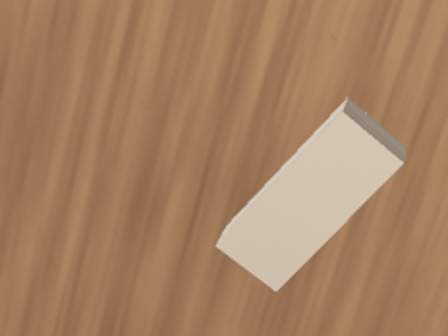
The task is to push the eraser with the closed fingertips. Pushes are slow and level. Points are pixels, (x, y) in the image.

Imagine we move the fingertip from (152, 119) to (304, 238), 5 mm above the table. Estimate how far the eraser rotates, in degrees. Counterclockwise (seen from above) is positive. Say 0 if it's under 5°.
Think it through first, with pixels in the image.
In the image, it goes mostly right.
The center of mass is at (311, 195).
The push's line passes below the center of mass.
Pushing right, below the center of mass, turns it counterclockwise.
Answer: 45
